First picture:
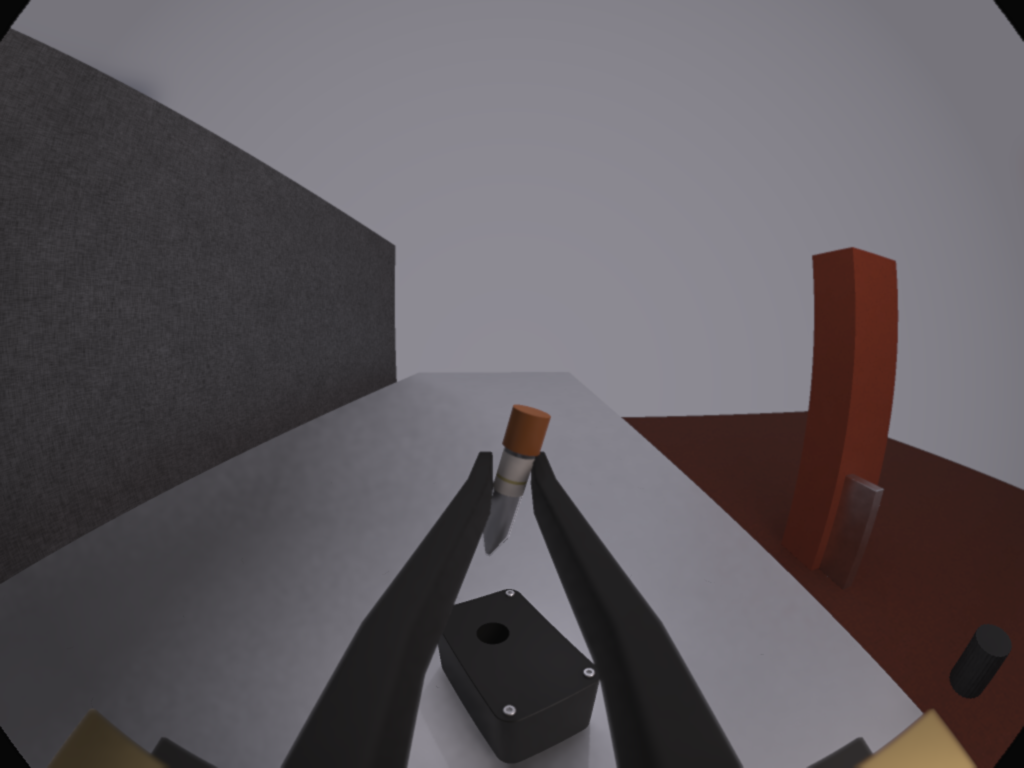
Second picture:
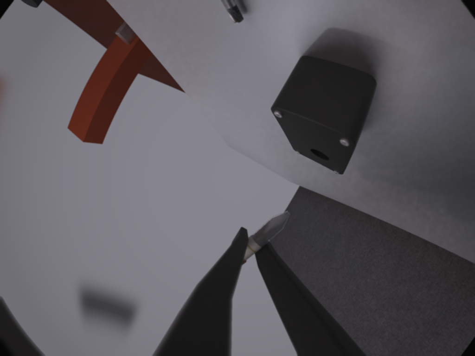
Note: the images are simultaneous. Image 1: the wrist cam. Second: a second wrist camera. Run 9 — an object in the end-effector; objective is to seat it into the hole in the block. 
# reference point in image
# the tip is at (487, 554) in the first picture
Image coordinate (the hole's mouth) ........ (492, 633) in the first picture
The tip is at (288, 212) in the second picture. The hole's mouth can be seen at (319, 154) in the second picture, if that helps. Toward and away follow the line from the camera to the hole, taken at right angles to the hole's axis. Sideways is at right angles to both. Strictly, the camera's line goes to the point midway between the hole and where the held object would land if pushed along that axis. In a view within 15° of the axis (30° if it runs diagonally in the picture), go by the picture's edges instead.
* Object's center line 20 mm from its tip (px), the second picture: (267, 232)
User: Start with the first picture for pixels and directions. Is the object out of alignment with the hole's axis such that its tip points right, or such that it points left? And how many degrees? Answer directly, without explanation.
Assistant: 16.0 deg left
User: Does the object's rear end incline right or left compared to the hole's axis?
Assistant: Right
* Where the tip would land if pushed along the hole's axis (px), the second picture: (320, 155)
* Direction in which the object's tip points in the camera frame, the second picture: [0.71, -0.70, -0.08]
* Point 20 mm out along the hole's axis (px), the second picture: (306, 180)
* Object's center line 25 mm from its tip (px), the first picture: (504, 500)
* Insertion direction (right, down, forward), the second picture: [0.49, -0.87, -0.08]
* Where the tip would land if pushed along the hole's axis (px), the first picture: (491, 632)
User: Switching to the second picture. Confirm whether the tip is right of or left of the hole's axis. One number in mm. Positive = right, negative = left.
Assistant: +0.6
